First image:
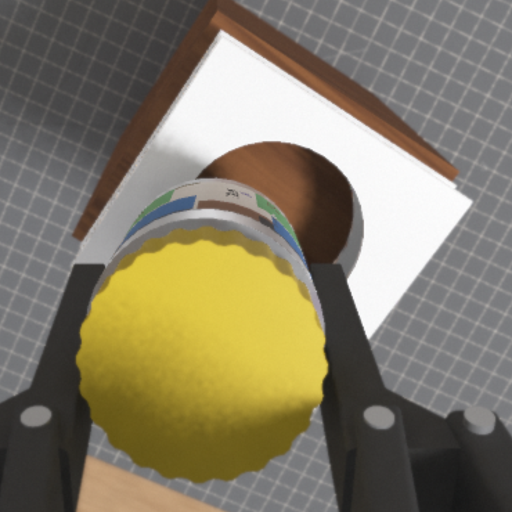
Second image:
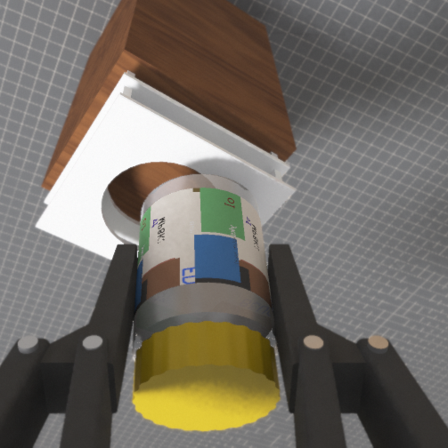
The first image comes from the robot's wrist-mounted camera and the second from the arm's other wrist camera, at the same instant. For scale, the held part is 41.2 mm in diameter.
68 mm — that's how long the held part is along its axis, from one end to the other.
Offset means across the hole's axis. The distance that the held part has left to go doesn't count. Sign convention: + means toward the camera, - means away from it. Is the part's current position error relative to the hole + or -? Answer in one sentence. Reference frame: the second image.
The error is +.
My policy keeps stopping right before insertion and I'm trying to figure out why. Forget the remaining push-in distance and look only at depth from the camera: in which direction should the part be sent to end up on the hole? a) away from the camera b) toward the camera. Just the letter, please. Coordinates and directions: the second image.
a
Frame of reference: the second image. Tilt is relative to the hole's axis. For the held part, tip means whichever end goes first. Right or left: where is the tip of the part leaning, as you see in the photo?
left
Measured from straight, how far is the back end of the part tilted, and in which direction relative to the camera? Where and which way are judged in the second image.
7°, away from the camera
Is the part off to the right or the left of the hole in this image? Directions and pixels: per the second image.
The right
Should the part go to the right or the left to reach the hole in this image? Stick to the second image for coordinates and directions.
The left
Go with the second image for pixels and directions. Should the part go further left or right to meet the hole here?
left
